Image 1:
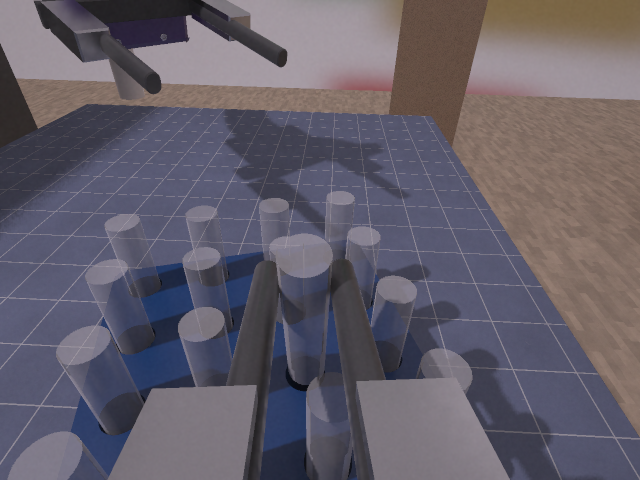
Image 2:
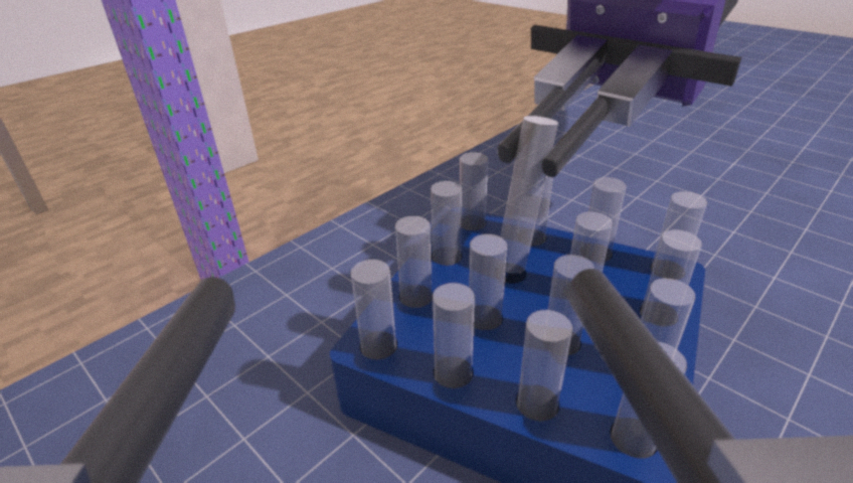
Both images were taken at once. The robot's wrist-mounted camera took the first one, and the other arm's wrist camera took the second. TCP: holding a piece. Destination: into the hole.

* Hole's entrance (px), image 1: (305, 372)
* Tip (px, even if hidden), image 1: (306, 367)
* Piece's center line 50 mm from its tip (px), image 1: (305, 307)
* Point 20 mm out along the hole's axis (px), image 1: (305, 344)
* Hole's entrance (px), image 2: (510, 273)
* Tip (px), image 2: (509, 266)
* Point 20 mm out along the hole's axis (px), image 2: (512, 242)
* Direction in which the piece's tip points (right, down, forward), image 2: [-0.11, 0.89, 0.44]
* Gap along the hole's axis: 3.9 mm
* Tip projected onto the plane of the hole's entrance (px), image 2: (509, 272)
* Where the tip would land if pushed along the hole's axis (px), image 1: (306, 372)
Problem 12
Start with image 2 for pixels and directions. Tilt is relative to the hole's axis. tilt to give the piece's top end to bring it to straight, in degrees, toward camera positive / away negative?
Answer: +10°
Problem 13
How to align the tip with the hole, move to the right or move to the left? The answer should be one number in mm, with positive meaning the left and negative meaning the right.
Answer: -0.5
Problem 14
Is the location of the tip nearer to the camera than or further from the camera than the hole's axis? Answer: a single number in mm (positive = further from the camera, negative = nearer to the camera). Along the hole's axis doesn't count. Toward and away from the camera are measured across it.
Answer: 0.3
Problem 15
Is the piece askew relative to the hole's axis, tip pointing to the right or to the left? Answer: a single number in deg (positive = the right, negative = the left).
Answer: -6
